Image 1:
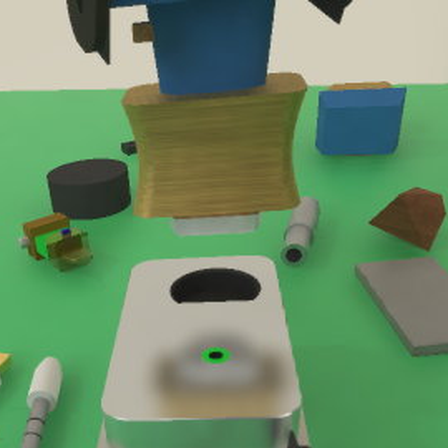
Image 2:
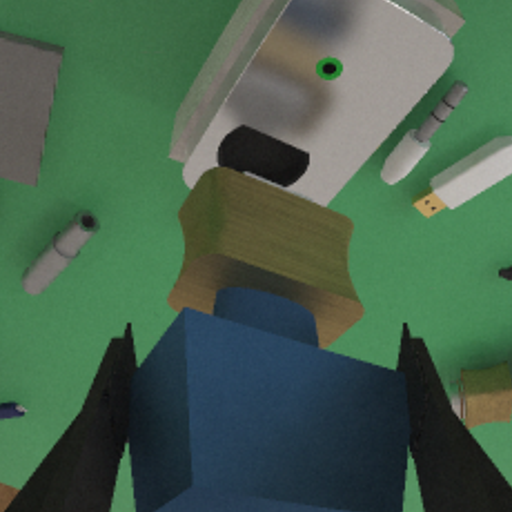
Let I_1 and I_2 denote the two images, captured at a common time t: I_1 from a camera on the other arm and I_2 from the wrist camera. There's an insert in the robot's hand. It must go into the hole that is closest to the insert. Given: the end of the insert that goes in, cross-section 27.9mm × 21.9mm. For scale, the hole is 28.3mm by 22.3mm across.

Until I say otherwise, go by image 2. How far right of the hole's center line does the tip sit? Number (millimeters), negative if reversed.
1.1
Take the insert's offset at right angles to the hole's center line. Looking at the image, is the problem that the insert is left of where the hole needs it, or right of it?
It's right of it.
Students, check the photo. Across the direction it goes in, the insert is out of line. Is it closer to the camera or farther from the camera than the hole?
Closer
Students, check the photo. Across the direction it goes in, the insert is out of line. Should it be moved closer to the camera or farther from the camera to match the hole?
Farther
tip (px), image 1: [215, 224]
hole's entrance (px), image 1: [214, 288]
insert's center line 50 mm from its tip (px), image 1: [211, 39]
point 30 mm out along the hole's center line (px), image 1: [212, 200]
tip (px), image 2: [266, 201]
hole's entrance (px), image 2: [263, 158]
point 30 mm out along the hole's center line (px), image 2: [263, 224]
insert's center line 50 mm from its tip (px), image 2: [267, 346]
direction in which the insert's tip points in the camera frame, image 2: [0.00, -0.77, 0.64]
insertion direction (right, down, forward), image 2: [0.00, -0.77, 0.64]
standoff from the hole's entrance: 23.9 mm
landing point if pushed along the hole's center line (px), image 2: [266, 149]
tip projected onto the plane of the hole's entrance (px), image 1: [217, 293]
